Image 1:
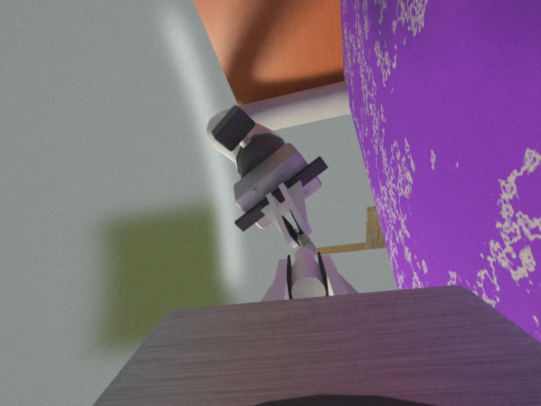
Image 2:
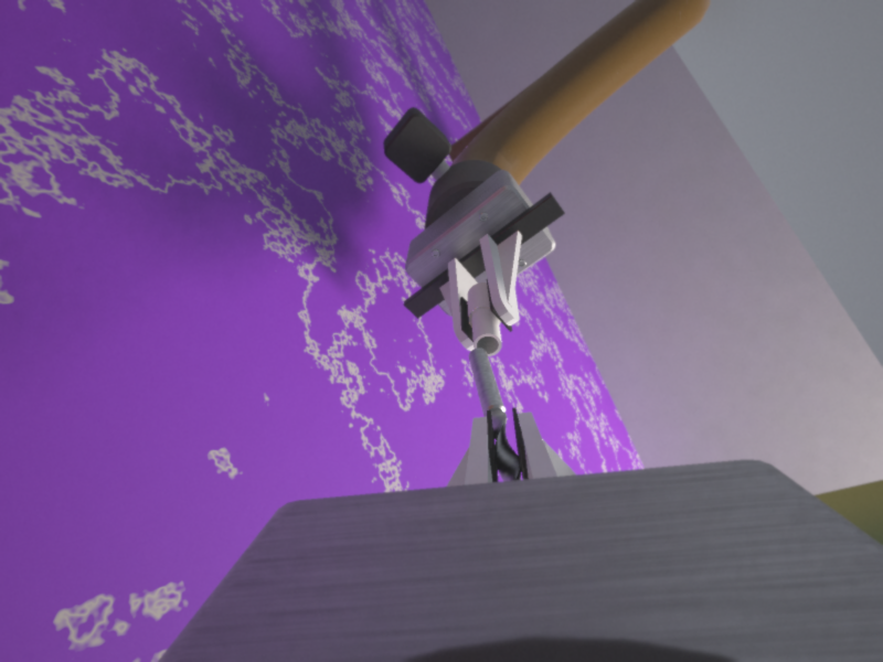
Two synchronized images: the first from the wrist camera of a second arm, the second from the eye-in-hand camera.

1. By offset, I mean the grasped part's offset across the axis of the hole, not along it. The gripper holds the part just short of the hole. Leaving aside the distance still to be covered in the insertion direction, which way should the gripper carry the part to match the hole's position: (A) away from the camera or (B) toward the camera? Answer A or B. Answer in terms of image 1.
A

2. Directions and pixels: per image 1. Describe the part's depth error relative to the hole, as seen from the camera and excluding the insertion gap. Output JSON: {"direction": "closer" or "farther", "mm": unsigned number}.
{"direction": "closer", "mm": 1.7}

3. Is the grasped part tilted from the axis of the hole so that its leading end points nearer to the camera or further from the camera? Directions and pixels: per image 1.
Nearer

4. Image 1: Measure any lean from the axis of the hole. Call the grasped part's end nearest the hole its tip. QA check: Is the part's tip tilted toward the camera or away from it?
The tip is tilted 5° toward the camera.

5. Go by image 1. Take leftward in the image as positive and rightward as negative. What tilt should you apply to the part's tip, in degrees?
6°

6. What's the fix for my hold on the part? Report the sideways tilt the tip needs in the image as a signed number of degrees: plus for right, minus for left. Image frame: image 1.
-6°

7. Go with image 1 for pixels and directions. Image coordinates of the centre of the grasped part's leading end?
x=310, y=250

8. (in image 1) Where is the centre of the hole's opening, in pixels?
x=304, y=256

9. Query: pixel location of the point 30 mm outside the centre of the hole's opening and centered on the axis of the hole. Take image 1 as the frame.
x=302, y=240

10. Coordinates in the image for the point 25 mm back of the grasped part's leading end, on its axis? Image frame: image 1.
x=304, y=241

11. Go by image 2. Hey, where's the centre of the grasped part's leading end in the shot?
x=477, y=354

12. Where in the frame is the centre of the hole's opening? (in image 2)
x=487, y=345

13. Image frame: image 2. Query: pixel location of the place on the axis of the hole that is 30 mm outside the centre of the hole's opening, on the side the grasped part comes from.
x=493, y=395

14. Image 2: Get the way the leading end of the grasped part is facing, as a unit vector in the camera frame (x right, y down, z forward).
[-0.12, -0.55, 0.83]

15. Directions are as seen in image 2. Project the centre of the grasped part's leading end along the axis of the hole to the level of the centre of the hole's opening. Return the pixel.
x=477, y=347

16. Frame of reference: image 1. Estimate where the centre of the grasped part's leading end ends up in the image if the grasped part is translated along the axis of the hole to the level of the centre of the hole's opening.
x=310, y=252

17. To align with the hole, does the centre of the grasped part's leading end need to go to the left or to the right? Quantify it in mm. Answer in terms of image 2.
4.4 mm right

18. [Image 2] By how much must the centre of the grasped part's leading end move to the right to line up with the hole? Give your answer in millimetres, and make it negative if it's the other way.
4.4
